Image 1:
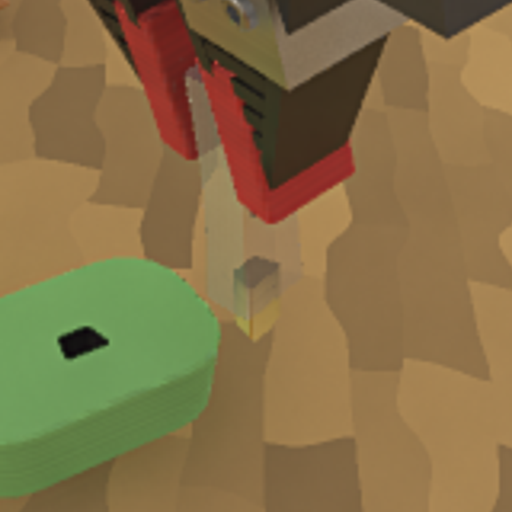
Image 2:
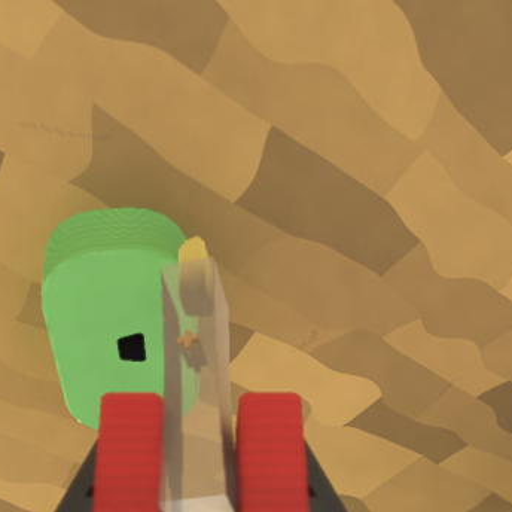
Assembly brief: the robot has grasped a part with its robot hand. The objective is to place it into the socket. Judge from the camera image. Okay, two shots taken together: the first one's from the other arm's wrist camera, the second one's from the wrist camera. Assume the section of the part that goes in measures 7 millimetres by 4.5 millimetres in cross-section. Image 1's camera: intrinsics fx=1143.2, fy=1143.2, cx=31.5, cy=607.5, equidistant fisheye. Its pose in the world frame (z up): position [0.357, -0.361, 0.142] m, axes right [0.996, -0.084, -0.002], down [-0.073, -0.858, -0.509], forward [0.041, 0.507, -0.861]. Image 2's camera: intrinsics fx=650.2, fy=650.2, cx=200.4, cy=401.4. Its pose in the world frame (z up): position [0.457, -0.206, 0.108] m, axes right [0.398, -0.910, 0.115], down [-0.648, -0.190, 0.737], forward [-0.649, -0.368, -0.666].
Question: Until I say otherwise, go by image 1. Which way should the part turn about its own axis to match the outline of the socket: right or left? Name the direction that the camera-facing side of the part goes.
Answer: left

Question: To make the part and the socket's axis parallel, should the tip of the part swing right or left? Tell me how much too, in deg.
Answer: left, 9.9°

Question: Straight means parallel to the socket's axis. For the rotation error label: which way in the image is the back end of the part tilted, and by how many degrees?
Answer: Left, 9.9°

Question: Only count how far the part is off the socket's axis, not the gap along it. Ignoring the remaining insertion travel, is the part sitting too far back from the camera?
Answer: Yes.

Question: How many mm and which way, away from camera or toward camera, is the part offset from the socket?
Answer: 5.3 mm away from the camera.
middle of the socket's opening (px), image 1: [80, 341]
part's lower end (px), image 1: [256, 331]
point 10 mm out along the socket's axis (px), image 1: [82, 295]
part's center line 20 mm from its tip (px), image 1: [252, 235]
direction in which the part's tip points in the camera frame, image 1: [0.18, 0.50, 0.85]
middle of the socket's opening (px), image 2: [131, 348]
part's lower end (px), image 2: [194, 245]
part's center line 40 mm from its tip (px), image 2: [200, 454]
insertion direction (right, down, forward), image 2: [-0.11, -0.74, 0.67]
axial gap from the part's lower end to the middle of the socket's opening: 2.2 mm
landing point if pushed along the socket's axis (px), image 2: [192, 238]
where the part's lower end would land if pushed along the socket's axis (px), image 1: [254, 341]
